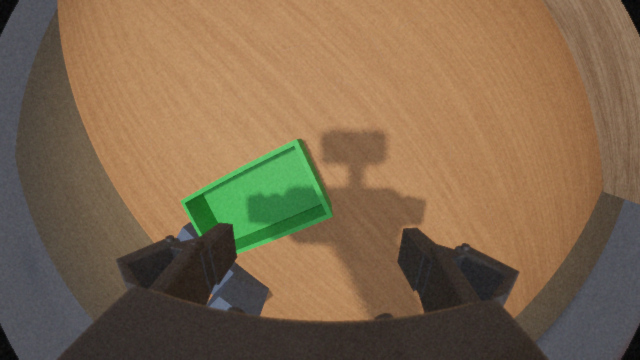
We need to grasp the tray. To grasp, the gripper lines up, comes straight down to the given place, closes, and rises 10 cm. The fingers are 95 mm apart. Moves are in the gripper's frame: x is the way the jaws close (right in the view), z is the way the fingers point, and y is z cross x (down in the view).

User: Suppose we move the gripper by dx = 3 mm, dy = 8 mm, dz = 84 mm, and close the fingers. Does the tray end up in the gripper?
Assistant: Yes

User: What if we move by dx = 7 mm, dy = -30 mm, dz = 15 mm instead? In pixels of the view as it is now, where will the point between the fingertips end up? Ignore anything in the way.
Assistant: (331, 187)

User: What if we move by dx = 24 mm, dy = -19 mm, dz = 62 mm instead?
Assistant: (350, 188)
